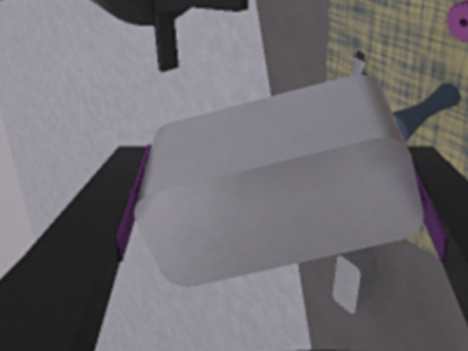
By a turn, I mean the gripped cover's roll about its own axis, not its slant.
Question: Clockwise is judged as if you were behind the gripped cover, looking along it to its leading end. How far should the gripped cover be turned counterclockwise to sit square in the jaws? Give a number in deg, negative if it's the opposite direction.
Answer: -16.5

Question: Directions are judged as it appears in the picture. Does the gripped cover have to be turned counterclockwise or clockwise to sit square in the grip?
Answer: Clockwise

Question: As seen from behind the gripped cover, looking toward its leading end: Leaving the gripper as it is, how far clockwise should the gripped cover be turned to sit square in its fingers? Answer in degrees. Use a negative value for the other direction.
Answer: 16.5

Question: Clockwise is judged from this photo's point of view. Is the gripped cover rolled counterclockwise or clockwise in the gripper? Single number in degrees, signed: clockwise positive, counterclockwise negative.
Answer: -16.5
